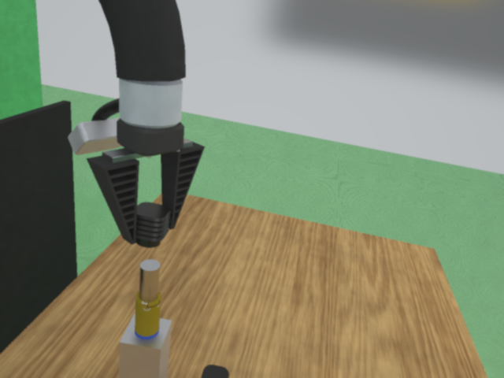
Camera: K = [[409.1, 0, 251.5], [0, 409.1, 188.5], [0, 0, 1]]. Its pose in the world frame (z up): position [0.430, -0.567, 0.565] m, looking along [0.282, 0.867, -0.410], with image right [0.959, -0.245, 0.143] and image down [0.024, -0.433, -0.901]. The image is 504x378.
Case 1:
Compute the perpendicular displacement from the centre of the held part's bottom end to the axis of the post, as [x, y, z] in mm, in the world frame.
[3.4, -0.8, 0.0]
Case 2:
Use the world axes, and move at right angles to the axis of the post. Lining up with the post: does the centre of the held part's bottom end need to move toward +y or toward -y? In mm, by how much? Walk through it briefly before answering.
Move to the right ≈ 3.4 mm, along [1.00, -0.05, 0.00]
Move further from the camera ≈ -0.7 mm, along [0.05, 1.00, 0.00]
y: 3.4 × -0.05 + -0.7 × 1.0 = -0.9 mm
Answer: 0.9 mm -y
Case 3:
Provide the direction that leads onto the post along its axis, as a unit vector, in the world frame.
[0.00, 0.00, -1.00]
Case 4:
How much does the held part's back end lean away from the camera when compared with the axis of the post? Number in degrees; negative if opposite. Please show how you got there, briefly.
If it were straight, the held part would be seen about 57° from end-on
It's seen about 62° from end-on
Its back end leans 62 - 57 = 5° further from the camera, so its lower end points nearer to the camera
Answer: +5
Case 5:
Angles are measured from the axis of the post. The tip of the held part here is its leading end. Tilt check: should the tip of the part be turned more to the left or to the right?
right
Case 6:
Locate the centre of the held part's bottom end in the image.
(148, 242)
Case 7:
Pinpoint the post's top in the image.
(150, 265)
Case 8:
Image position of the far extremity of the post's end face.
(150, 259)
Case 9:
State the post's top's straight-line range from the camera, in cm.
48.3 cm
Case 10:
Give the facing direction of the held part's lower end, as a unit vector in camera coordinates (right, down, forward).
[-0.19, 0.93, 0.33]
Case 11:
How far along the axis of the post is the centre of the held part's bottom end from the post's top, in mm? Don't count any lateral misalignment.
30.1 mm
